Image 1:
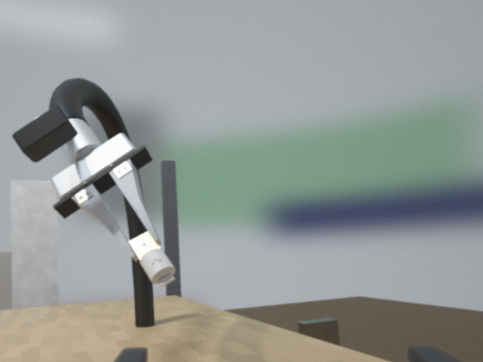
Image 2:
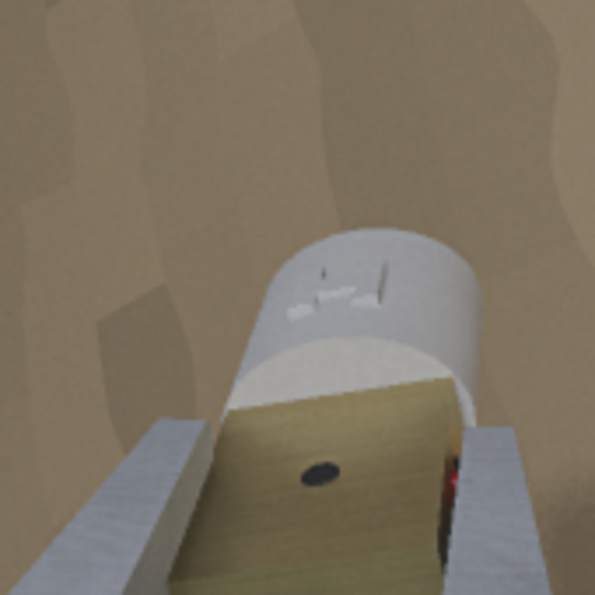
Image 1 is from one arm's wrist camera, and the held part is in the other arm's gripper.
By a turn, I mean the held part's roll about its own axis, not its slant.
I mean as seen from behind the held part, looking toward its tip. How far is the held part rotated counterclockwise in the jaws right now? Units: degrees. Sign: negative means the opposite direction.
10.8

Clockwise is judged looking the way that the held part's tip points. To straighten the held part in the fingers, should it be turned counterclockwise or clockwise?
clockwise

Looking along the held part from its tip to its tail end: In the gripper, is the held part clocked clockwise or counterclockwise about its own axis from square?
clockwise
